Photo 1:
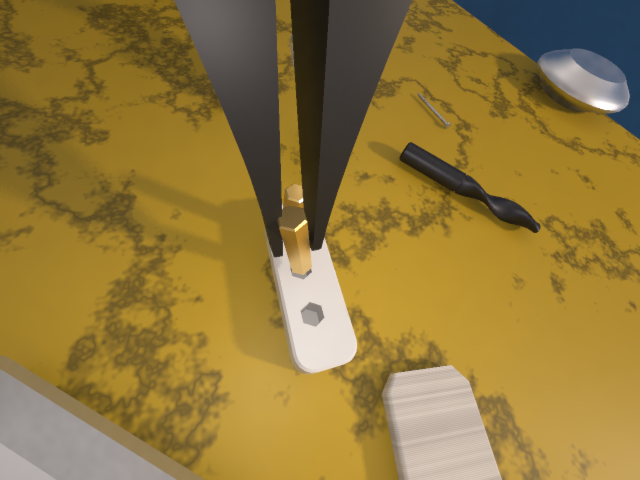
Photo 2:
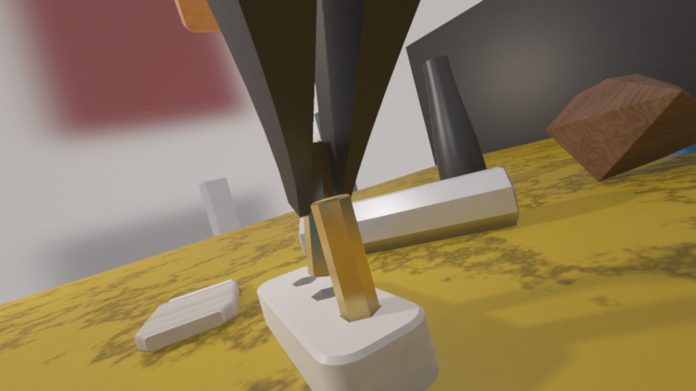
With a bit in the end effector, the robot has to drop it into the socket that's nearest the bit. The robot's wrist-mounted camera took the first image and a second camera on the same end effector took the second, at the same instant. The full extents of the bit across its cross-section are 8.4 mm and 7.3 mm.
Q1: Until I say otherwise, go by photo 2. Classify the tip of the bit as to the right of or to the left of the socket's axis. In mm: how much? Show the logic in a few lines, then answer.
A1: Tip at [324, 273], socket at [327, 292]
Gap along the axis ≈ 4.9 mm
Pushed straight in, it lands at [329, 291]
Its miss has a component of 1.7 px to the right
Scale that way ≈ 3.88 px/mm
Offset = 1.7 / 3.88 = 0.4 mm
So: 0.4 mm right

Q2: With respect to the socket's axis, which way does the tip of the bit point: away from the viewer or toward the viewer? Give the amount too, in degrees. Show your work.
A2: If it were straight, the bit would be seen about 74° from end-on
It's seen about 78° from end-on
Its top leans 78 - 74 = 4° away from the viewer, so its tip points toward the viewer
So: 4° toward
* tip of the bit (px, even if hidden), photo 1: [301, 265]
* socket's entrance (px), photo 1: [300, 268]
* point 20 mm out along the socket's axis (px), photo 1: [308, 244]
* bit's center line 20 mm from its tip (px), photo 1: [296, 241]
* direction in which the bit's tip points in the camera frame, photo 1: [0.01, 0.44, 0.90]
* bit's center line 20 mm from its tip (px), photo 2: [317, 197]
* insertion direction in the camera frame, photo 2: [0.26, 0.96, 0.06]
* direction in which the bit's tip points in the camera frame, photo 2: [0.09, 1.00, -0.03]
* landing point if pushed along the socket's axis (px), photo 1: [299, 270]

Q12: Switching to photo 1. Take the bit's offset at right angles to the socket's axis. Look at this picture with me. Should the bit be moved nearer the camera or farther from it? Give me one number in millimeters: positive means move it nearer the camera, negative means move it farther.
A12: -0.7 mm

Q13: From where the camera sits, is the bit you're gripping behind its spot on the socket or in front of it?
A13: In front

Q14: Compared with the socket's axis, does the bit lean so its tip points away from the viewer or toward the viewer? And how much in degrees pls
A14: 5° away

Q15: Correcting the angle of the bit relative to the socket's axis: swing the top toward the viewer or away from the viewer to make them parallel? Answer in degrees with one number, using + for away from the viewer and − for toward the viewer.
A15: 5
